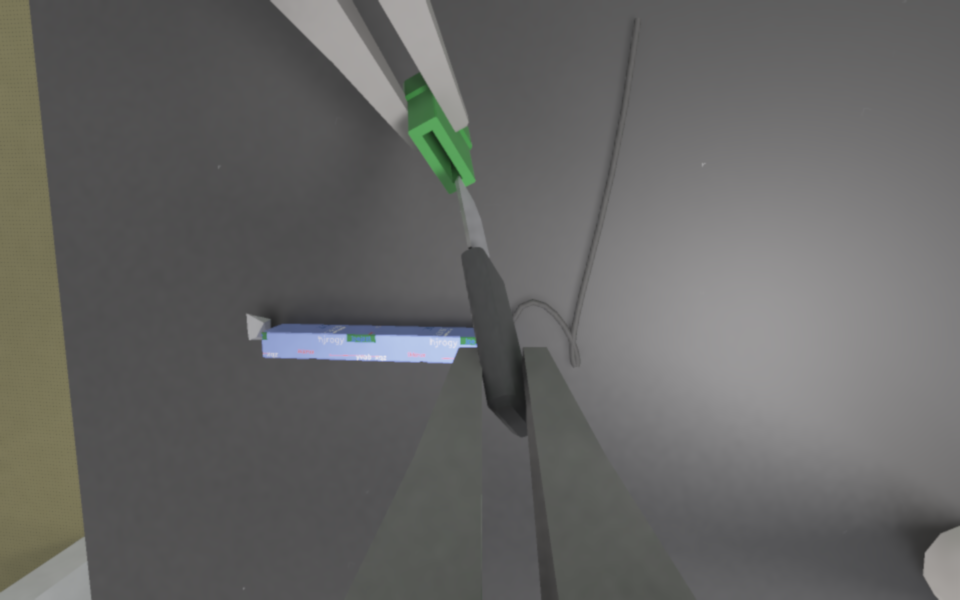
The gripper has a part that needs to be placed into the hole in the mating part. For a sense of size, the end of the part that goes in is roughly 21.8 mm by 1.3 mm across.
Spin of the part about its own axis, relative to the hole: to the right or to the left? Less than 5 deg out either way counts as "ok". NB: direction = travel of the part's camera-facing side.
ok

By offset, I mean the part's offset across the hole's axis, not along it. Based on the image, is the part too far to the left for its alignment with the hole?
No

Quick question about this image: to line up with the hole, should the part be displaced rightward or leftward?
It should be displaced leftward.

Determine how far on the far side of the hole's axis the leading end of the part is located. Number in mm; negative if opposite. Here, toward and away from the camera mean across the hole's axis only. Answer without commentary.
9

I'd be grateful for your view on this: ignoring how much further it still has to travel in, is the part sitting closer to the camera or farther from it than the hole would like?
farther

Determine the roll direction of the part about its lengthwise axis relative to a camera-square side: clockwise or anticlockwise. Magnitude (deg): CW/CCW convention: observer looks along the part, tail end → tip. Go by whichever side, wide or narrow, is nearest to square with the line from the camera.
anticlockwise, 14.9 deg

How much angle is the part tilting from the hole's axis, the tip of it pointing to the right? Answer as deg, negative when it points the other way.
-1.8

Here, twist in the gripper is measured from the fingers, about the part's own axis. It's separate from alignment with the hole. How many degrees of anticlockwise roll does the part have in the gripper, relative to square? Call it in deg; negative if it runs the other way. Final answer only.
23.3

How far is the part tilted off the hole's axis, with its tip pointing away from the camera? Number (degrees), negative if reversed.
-4.1

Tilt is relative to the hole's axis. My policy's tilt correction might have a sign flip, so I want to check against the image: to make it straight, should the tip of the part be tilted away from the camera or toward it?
The tip should be tilted away from the camera.

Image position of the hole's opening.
(443, 157)

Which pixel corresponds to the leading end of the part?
(465, 188)

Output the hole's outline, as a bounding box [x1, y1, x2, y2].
[421, 130, 463, 183]

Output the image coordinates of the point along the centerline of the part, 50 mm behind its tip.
(484, 277)

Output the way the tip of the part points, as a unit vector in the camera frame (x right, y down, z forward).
[-0.15, -0.74, 0.66]

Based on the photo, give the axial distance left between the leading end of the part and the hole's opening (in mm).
11 mm

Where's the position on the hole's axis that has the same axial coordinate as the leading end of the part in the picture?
(444, 172)

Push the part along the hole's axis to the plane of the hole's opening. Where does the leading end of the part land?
(463, 174)
